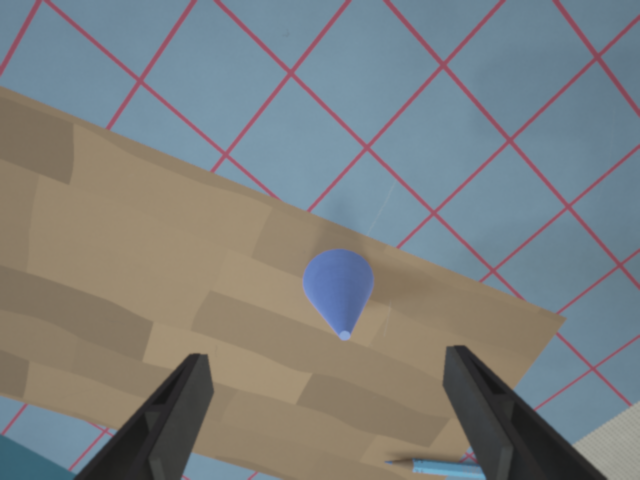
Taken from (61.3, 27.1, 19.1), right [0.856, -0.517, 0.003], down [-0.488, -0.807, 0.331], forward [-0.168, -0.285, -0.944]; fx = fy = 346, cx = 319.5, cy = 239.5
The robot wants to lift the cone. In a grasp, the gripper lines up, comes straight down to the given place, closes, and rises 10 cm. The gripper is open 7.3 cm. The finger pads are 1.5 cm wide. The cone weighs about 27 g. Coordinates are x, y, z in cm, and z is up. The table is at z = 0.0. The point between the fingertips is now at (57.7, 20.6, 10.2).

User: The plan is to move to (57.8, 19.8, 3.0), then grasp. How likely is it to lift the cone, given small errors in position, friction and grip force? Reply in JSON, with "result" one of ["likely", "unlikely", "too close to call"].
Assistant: {"result": "unlikely"}

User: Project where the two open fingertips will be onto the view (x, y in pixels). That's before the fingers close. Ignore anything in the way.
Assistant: (264, 285) and (405, 281)

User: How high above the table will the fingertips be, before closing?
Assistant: 3.0 cm
